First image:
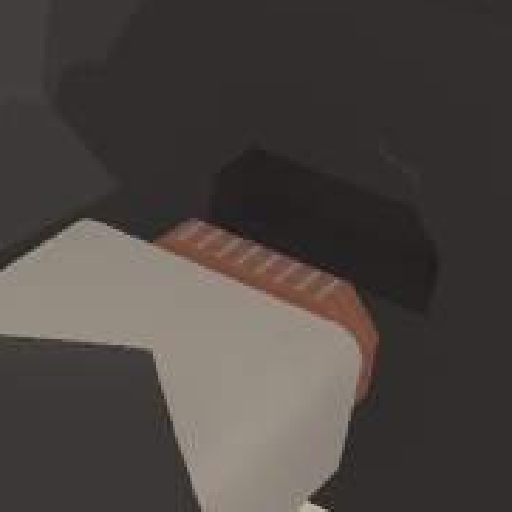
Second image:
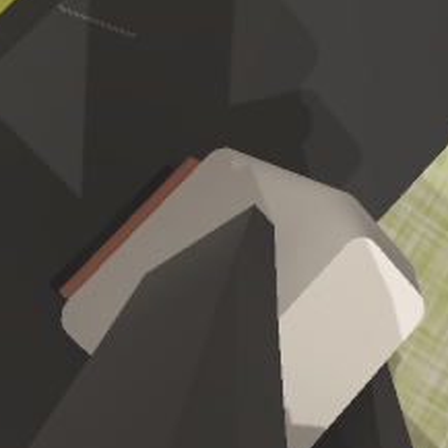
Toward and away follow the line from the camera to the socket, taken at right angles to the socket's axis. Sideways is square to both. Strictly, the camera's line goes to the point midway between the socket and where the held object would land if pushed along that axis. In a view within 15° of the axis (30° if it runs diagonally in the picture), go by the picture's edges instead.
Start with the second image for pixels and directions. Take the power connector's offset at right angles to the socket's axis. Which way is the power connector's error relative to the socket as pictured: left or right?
Left
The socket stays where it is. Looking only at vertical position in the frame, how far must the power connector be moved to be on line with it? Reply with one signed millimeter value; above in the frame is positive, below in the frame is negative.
-2 mm
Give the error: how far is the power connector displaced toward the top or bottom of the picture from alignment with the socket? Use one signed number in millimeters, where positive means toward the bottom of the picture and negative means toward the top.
-2 mm
